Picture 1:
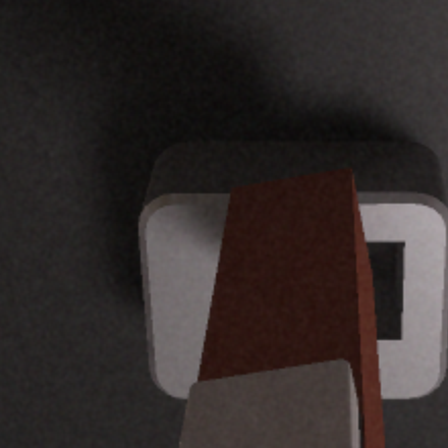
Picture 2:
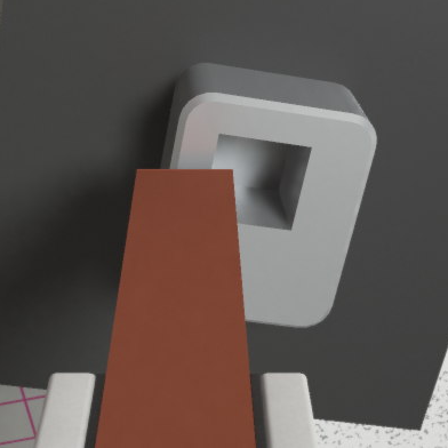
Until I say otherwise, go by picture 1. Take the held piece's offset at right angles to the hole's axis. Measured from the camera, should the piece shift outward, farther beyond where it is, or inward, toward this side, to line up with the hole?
Outward
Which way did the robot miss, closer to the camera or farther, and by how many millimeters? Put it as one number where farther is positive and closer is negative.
-16 mm
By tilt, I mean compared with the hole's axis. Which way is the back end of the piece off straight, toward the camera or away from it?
Toward the camera, by 4°.
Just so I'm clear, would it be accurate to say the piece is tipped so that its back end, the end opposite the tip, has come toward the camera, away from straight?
Yes
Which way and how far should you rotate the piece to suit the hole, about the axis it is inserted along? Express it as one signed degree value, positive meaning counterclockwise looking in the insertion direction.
-10°
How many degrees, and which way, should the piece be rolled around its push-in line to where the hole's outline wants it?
10° clockwise.
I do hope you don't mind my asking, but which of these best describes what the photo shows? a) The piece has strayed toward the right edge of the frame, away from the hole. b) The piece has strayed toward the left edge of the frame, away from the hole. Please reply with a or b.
b
